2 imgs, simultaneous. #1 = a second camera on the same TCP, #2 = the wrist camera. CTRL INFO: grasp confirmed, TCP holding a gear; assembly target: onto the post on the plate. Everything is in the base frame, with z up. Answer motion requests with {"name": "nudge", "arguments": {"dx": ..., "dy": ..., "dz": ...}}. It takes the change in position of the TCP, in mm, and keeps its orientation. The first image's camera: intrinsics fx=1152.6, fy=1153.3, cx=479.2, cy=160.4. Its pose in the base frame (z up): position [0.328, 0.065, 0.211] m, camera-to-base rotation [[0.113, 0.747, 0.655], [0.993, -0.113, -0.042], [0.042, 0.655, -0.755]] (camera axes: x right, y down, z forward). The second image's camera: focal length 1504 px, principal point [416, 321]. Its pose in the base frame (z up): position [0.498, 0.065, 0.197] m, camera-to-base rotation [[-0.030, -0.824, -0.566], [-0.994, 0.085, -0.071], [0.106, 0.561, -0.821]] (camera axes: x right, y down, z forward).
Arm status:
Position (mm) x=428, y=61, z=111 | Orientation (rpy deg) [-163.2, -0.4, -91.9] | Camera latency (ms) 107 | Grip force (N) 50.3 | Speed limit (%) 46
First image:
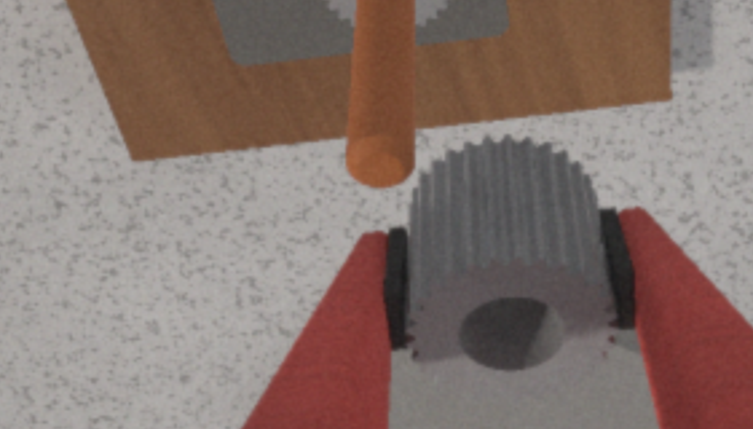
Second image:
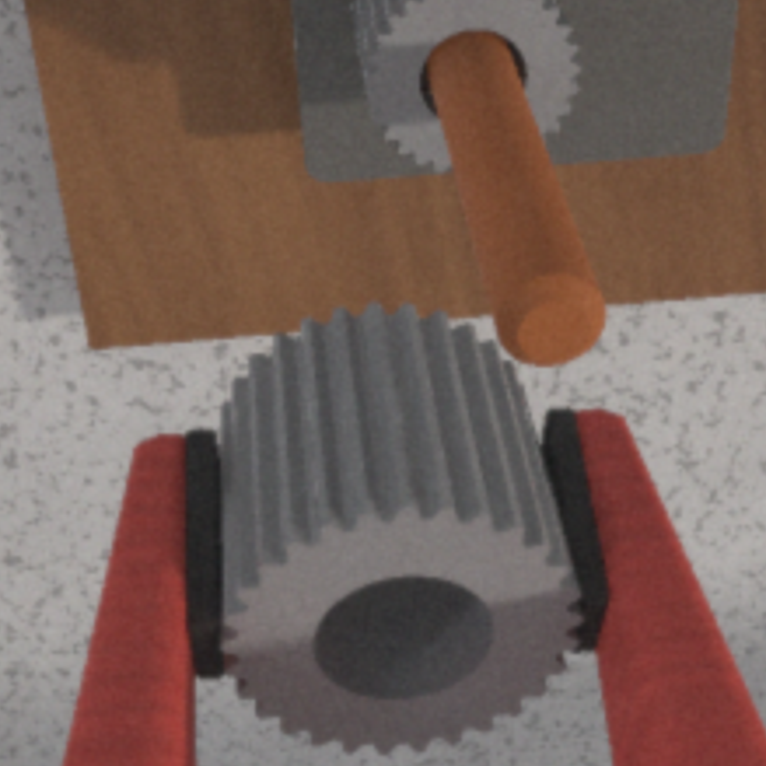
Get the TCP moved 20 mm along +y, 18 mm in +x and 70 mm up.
{"name": "nudge", "arguments": {"dx": 18, "dy": 20, "dz": 70}}

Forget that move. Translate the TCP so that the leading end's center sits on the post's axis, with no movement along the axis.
{"name": "nudge", "arguments": {"dx": 0, "dy": -16, "dz": 0}}

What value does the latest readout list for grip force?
50.3 N
